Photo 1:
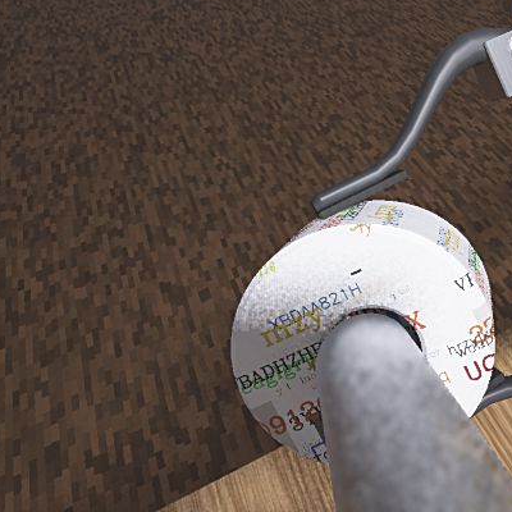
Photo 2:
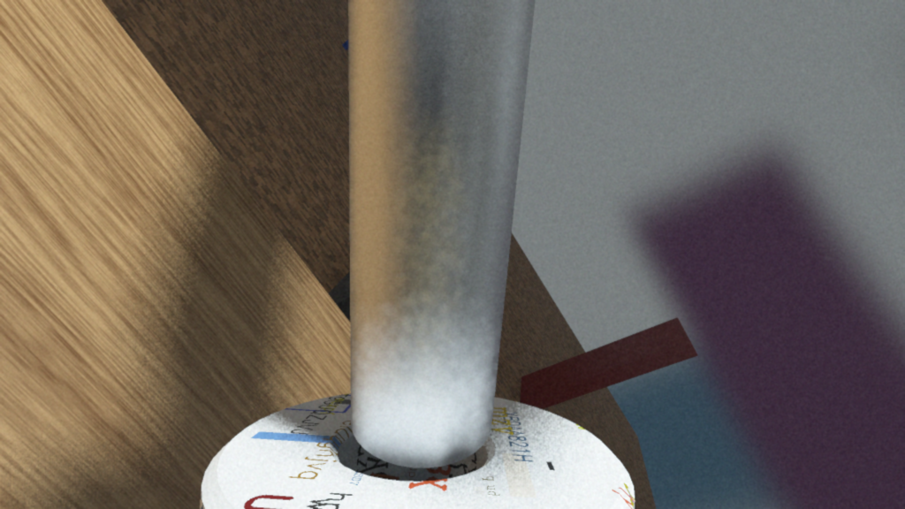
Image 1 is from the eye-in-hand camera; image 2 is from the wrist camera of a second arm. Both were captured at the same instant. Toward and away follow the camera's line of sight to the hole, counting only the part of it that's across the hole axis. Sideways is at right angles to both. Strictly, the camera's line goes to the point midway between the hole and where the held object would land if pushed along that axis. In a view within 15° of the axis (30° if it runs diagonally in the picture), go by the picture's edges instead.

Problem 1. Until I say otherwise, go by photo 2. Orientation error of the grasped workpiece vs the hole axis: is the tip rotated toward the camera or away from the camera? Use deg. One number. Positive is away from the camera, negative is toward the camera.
19

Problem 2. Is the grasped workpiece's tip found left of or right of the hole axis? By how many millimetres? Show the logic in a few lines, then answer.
Tip at (422, 415), hole at (414, 441)
Gap along the axis ≈ 4.2 mm
Pushed straight in, it lands at (420, 441)
Its miss has a component of 6.8 px right
Scale that way ≈ 6.27 px/mm
Offset = 6.8 / 6.27 = 1.1 mm
Answer: 1.1 mm right

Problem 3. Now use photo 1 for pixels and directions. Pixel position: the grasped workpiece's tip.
(365, 361)

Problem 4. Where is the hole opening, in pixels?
(372, 356)

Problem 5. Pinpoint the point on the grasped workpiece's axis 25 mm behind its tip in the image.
(381, 399)

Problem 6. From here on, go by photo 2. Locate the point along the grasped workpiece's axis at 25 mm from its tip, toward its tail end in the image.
(429, 267)

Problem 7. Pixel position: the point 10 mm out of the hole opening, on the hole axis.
(417, 378)

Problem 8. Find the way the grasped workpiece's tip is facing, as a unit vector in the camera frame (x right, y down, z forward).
[-0.06, 0.96, 0.28]

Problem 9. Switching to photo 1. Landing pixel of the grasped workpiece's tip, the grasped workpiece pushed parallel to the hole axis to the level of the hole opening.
(368, 353)
